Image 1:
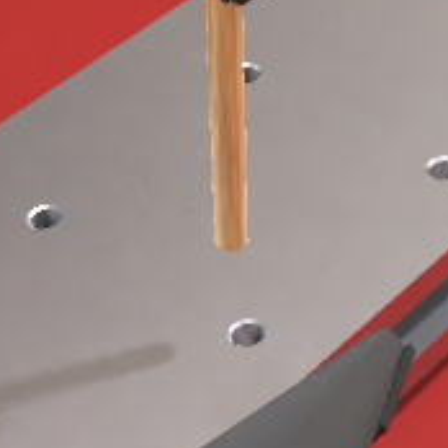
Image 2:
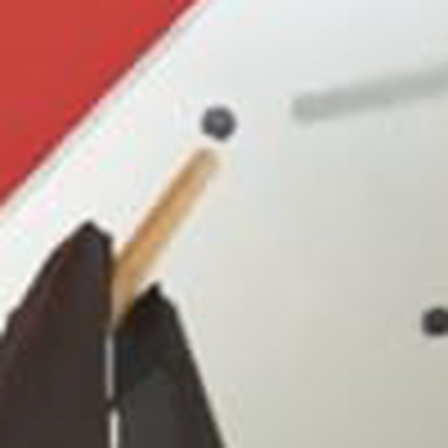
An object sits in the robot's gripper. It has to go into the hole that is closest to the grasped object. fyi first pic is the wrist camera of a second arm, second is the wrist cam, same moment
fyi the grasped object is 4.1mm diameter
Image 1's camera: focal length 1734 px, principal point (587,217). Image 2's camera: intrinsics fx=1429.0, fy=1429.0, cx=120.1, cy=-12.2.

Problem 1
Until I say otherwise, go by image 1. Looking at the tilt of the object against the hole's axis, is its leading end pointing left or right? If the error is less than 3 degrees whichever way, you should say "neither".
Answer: Left

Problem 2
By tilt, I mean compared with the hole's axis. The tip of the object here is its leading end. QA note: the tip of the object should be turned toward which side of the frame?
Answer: Right

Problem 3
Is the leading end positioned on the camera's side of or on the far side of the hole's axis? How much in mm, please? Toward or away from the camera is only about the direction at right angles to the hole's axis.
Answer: 0 mm
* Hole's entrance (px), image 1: (247,332)
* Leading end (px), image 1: (231,240)
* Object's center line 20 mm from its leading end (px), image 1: (227,116)
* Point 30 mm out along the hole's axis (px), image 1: (207,158)
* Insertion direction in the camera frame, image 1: [0.03, 0.74, 0.67]
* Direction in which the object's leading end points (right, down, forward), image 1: [-0.11, 0.74, 0.66]
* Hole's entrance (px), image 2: (218,123)
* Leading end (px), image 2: (204,162)
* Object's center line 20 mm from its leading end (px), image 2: (165,218)
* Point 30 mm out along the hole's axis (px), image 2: (202,201)
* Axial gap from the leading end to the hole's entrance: 17 mm
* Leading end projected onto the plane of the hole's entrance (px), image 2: (212,122)
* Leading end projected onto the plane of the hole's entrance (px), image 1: (252,332)
